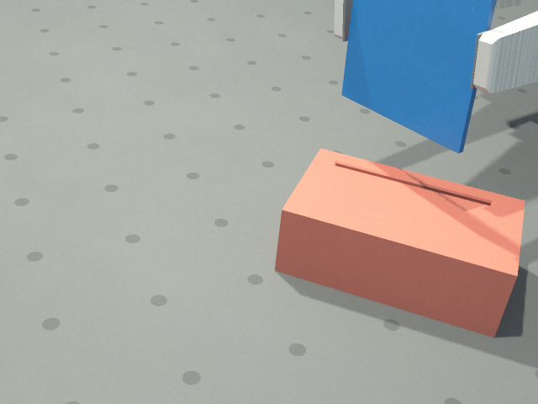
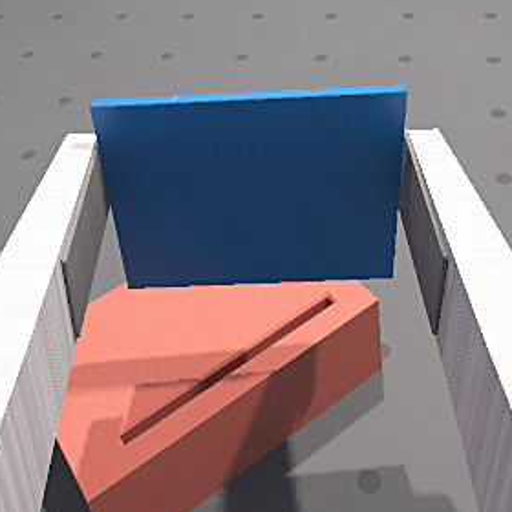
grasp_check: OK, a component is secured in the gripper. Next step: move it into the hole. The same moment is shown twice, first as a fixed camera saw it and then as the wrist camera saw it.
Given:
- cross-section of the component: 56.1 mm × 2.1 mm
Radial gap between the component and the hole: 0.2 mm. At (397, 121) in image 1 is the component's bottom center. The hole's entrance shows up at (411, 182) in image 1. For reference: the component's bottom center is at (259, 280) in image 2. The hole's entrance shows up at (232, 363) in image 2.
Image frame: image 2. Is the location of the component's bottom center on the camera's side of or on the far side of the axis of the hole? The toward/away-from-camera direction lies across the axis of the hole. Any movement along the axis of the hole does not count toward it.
Far side
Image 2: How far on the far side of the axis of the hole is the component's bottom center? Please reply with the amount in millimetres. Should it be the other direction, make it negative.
2.8
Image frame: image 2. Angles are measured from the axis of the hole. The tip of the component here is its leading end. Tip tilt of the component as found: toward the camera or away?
As found, the tip is tilted 1.9° away from the camera.
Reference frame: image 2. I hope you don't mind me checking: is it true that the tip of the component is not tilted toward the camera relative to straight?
Yes
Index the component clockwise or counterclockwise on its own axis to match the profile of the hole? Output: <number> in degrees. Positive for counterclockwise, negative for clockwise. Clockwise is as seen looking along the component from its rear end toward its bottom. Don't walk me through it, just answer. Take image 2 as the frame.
33.7
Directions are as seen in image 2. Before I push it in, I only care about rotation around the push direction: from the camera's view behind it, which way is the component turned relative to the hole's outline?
Clockwise
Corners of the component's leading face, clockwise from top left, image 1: (342, 95), (346, 94), (462, 152), (457, 153)
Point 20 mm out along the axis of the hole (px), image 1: (423, 133)
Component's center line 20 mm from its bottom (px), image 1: (406, 66)
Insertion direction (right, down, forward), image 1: [-0.08, 0.82, 0.56]
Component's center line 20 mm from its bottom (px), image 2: (255, 213)
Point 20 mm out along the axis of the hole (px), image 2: (219, 305)
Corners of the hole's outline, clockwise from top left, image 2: (118, 434), (327, 294), (333, 301), (123, 443)
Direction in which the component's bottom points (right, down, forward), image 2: [0.06, 0.83, 0.56]
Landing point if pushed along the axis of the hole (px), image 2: (271, 344)
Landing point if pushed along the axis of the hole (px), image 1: (386, 174)
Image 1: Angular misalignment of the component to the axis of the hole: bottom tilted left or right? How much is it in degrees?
2.6° right
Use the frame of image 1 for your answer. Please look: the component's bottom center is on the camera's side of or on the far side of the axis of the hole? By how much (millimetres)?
2.2 mm to the far side
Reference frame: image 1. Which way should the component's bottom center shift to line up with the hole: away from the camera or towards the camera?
Towards
